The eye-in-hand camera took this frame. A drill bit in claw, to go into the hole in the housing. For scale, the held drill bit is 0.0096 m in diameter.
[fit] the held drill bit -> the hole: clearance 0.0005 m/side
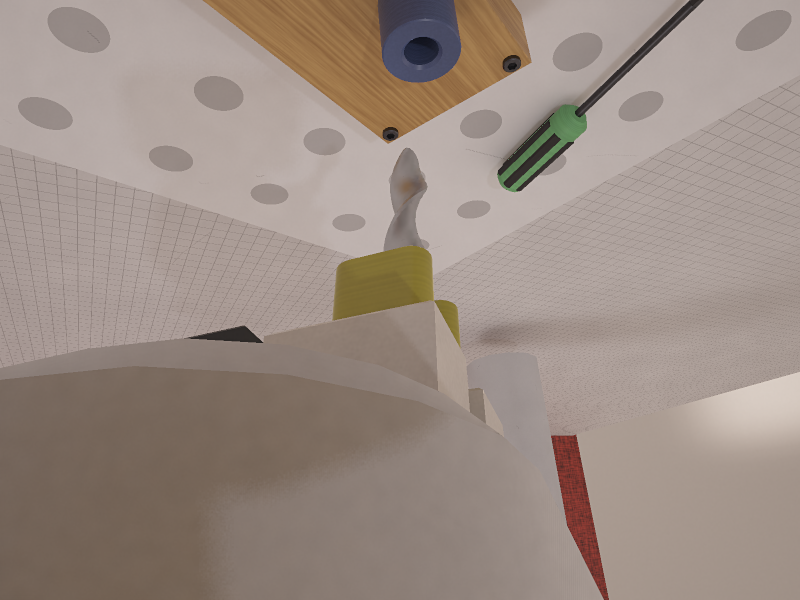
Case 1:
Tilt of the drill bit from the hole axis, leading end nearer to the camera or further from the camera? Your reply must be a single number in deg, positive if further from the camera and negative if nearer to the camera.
18

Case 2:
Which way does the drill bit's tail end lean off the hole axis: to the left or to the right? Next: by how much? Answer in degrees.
left, 5°

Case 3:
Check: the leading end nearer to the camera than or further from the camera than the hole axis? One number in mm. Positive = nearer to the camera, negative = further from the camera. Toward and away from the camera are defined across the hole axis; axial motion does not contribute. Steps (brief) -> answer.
Leading end at (410, 162), hole at (421, 53)
Gap along the axis ≈ 42.1 mm
Pushed straight in, it lands at (398, 45)
Its miss has a component of 11.1 px nearer to the camera
Scale that way ≈ 2.68 px/mm
Offset = 11.1 / 2.68 = 4.1 mm
Answer: 4.1

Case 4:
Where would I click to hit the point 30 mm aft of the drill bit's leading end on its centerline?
(405, 239)

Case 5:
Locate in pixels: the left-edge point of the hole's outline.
(404, 56)

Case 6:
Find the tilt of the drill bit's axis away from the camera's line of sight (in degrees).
35°

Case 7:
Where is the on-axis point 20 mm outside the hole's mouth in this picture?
(428, 105)

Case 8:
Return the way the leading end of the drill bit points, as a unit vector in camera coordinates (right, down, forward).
[0.05, -0.75, 0.66]

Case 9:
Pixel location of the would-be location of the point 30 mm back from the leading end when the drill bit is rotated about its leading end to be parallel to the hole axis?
(421, 263)
